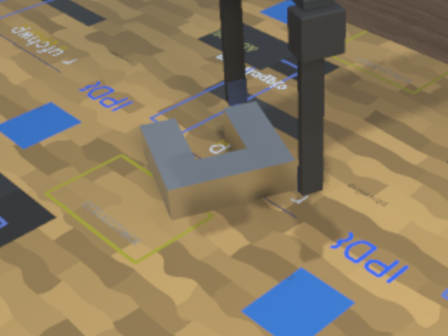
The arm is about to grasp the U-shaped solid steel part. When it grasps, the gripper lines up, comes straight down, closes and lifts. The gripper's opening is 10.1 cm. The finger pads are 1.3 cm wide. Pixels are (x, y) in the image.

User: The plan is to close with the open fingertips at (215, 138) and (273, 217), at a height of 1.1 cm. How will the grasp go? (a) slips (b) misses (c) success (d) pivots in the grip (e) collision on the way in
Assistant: c
